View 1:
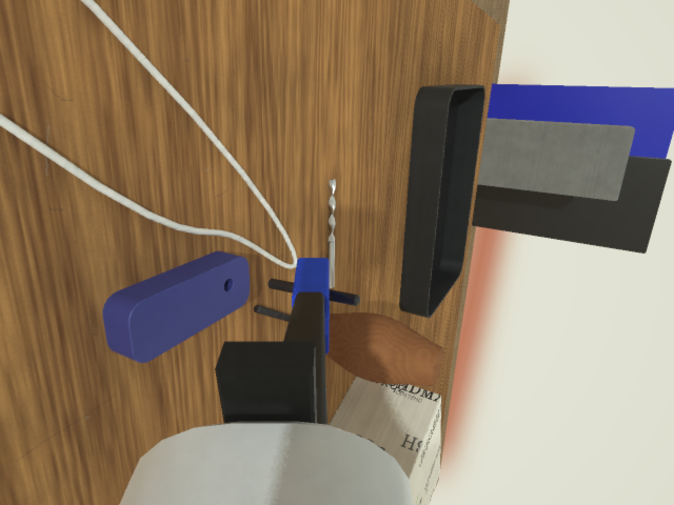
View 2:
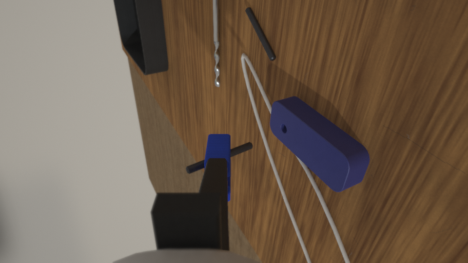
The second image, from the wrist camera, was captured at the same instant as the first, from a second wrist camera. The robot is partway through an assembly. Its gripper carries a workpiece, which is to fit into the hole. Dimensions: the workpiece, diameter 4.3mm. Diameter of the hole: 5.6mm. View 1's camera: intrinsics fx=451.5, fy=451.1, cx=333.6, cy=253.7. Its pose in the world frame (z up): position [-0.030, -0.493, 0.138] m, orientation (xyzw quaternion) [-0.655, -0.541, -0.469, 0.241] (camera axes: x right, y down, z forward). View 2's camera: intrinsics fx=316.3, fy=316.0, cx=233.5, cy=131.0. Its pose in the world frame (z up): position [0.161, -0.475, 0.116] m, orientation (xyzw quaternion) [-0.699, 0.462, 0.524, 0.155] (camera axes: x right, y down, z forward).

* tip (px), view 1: (270, 283)
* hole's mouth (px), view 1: (229, 285)
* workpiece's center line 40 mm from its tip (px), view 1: (357, 300)
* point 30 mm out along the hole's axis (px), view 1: (286, 301)
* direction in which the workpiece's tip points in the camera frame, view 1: [-0.87, -0.13, 0.47]
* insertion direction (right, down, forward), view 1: [-0.88, -0.19, 0.44]
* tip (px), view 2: (251, 144)
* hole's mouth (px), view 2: (283, 128)
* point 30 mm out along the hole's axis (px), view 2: (239, 142)
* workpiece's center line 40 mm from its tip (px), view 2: (187, 170)
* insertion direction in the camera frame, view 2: [0.88, -0.27, 0.40]
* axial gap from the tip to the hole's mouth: 21 mm
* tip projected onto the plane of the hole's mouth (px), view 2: (281, 135)
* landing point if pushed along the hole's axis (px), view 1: (230, 272)

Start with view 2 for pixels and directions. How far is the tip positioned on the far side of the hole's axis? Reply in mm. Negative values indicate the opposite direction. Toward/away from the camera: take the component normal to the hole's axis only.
5

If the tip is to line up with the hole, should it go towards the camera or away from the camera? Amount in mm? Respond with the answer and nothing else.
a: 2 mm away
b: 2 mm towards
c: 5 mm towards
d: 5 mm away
c

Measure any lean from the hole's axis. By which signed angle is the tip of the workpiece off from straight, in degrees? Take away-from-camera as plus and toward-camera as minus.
-2°

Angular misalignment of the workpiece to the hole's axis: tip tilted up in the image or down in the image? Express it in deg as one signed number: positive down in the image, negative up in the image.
-3

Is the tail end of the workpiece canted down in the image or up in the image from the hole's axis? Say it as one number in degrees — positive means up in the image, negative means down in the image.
-3

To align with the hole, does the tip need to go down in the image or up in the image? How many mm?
up, 3 mm

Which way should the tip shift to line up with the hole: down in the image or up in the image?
up
